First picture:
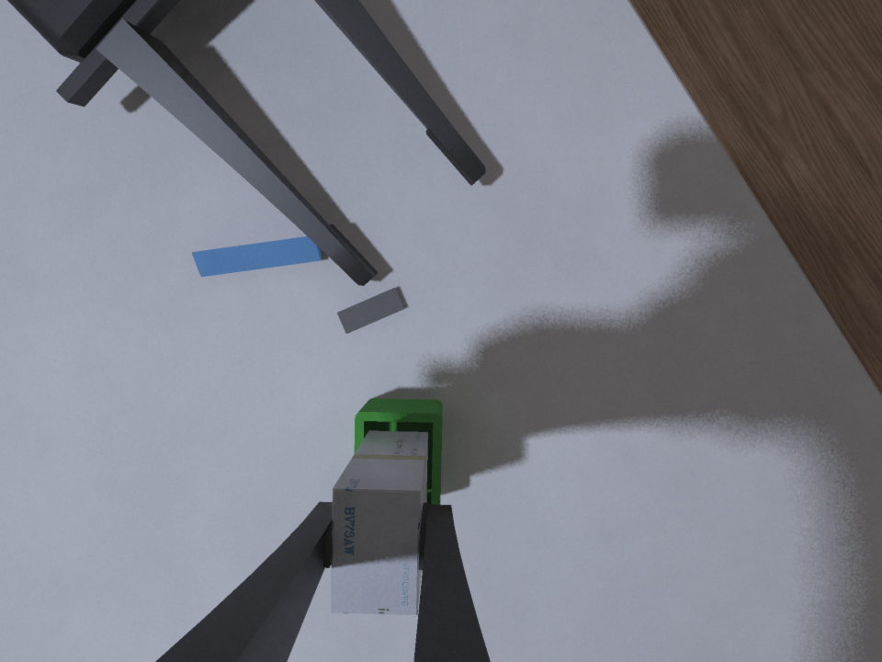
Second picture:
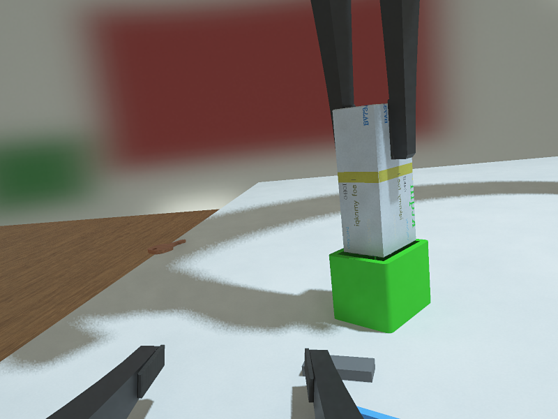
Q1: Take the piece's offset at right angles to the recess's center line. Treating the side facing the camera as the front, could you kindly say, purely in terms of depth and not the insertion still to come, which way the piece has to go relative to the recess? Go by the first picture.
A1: Toward the front
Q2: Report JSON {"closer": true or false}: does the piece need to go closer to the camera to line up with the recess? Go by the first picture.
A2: {"closer": true}
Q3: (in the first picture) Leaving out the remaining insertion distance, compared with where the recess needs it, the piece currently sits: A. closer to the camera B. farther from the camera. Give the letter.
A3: B
